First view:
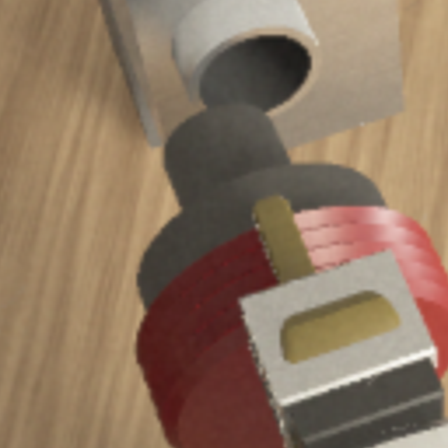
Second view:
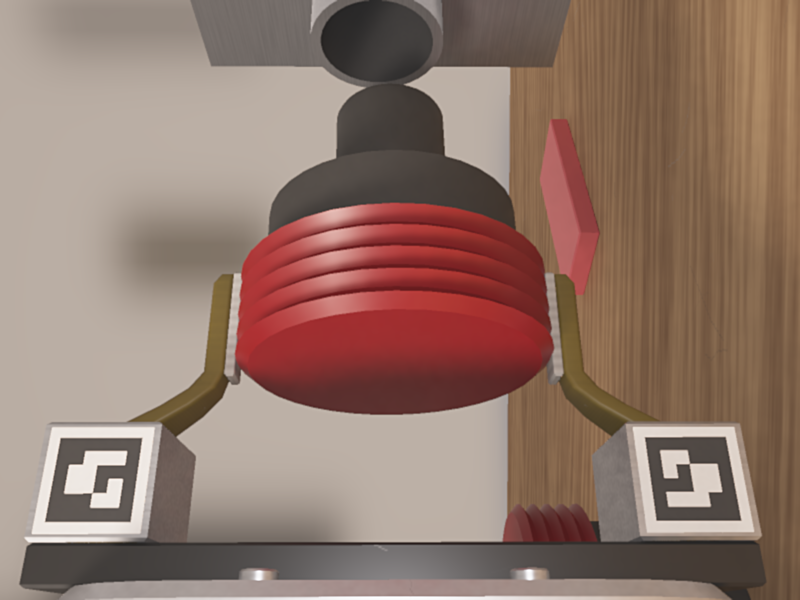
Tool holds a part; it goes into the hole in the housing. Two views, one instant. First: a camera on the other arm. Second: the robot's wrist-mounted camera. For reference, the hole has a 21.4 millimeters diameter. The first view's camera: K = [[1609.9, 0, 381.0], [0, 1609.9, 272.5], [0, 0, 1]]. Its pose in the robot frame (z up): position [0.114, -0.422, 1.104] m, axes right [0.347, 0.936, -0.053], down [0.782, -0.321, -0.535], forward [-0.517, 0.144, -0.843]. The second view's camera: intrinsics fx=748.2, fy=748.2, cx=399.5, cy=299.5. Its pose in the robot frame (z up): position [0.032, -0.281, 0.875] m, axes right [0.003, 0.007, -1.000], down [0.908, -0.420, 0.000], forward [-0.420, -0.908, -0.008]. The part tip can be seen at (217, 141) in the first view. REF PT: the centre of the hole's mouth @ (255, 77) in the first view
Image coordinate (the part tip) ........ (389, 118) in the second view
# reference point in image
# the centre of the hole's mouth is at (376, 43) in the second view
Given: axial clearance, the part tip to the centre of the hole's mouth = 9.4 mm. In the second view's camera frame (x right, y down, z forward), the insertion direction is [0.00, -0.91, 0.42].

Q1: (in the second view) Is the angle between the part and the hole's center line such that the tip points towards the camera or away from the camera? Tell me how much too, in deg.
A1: 1° away
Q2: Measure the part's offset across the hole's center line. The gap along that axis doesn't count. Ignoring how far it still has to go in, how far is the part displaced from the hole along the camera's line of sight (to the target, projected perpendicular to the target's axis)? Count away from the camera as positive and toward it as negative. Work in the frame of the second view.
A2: +11 mm
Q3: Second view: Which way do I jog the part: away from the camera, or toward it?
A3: toward
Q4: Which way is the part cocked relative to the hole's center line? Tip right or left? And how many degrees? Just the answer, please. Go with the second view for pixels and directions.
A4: 1° left
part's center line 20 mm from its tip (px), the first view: (254, 228)
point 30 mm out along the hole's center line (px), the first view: (309, 203)
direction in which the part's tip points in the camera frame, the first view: [-0.37, -0.79, 0.50]
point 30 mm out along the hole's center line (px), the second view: (375, 175)
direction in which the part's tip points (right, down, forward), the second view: [-0.02, -0.90, 0.44]
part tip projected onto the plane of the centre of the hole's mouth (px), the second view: (390, 81)
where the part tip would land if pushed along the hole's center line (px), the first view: (201, 103)
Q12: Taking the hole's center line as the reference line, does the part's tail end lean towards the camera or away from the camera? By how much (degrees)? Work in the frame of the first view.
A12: 1° away
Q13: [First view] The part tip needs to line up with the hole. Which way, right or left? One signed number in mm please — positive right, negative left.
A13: 11
